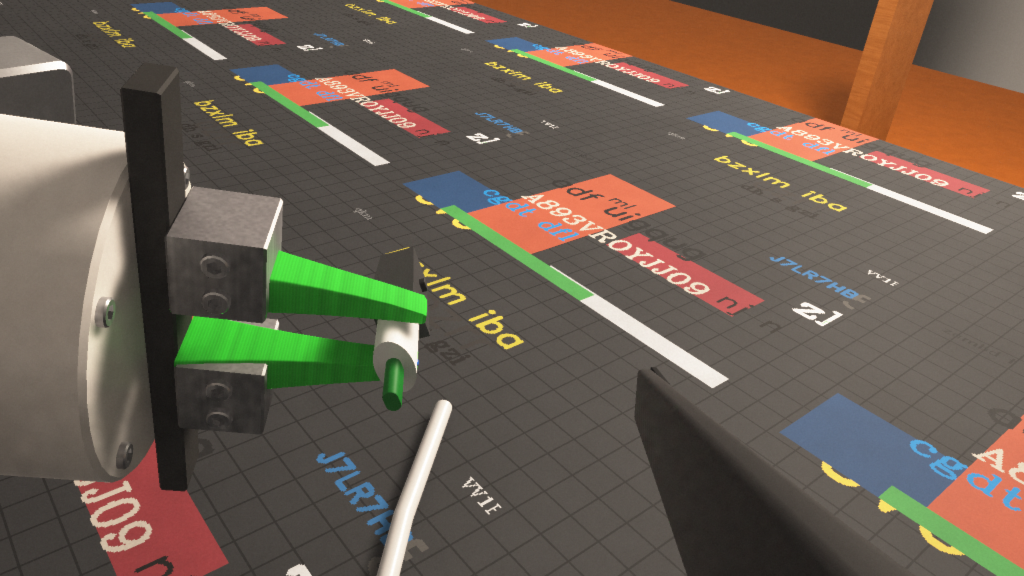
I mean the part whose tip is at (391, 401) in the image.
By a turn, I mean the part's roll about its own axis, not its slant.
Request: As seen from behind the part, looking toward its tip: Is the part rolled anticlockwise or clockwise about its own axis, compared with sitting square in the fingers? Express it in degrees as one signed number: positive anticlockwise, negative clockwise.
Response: -25

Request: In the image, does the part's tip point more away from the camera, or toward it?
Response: Toward

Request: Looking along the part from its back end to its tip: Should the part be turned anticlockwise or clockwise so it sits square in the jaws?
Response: Anticlockwise

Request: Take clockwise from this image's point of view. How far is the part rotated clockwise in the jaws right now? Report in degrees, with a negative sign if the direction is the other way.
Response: -25
